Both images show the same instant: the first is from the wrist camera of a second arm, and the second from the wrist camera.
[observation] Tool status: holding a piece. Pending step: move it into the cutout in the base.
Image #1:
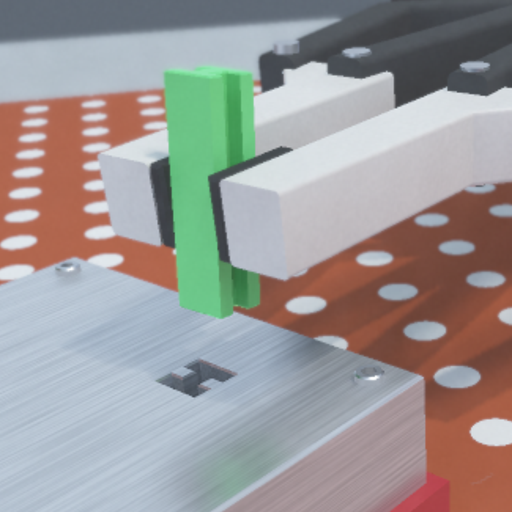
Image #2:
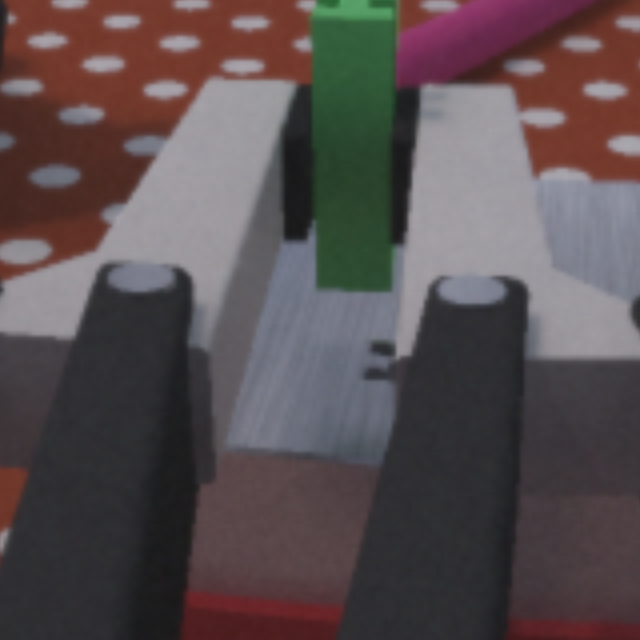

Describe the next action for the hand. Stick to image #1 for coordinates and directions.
Tilt the piece's top 5° left and 4° to the near side, pivoting on its lower end. Roll it 4° clockwise, as seen from its top. Move the piece 5 mm left and 2 mm to the far side. Then slide it straight in.
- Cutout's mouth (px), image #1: (196, 377)
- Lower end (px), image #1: (220, 306)
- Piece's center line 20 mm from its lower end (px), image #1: (212, 156)
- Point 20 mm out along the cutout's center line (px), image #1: (175, 244)
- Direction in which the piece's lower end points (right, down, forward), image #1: [-0.04, 0.89, 0.44]
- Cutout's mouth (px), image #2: (404, 361)
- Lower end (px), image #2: (356, 271)
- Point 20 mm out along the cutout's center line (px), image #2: (406, 191)
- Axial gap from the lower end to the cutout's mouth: 12 mm
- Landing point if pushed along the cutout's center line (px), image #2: (357, 368)
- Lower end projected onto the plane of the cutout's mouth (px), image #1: (230, 380)
